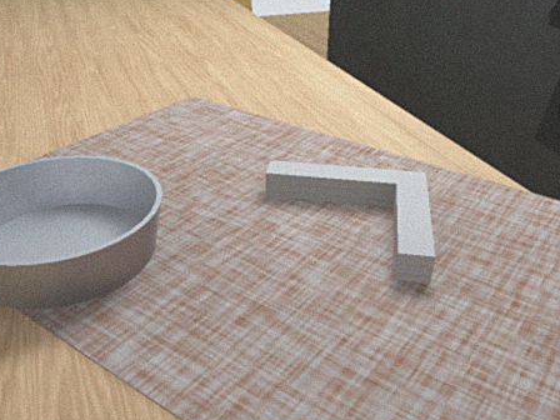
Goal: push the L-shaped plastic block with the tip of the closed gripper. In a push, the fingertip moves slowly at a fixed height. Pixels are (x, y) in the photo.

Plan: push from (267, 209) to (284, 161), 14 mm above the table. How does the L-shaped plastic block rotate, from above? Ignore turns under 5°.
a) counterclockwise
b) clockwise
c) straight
b

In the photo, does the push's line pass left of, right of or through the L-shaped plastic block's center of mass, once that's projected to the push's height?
Left of it

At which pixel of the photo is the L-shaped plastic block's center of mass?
(371, 202)

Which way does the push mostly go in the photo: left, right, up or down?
up
